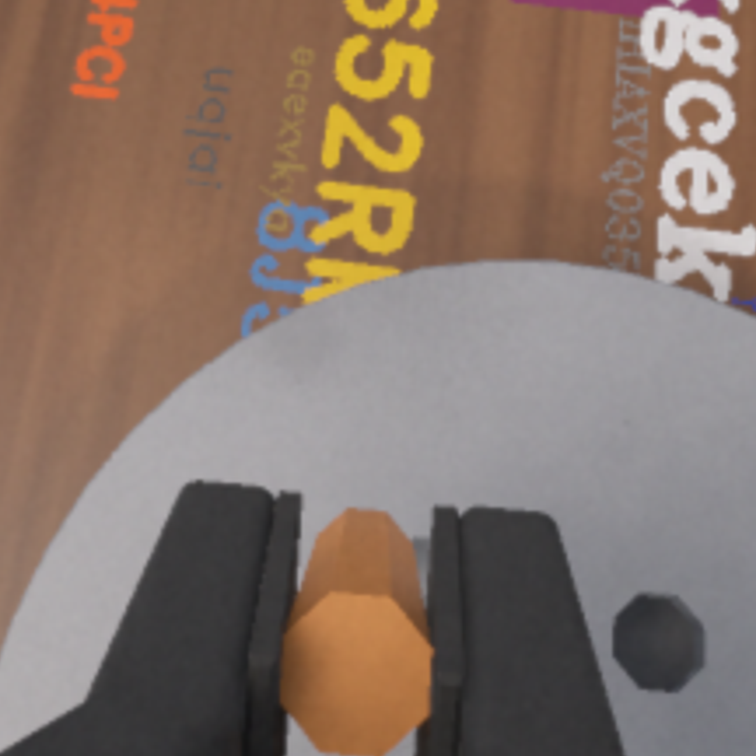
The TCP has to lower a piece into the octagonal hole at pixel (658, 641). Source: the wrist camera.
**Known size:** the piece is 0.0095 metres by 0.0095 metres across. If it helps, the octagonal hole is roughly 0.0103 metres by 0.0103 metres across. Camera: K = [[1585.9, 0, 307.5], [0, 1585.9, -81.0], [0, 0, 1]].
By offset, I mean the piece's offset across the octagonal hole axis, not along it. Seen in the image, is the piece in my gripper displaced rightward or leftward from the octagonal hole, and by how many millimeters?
Leftward, 33 mm
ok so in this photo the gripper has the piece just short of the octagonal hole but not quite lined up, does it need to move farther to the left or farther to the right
farther to the right
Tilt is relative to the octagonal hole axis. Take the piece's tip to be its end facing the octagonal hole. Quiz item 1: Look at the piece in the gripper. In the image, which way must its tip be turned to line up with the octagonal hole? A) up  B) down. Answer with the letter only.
B
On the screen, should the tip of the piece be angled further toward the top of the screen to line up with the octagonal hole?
No
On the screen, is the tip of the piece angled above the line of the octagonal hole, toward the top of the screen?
Yes
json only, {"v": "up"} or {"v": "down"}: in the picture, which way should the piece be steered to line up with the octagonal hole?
{"v": "down"}
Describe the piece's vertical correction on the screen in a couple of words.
Move it down
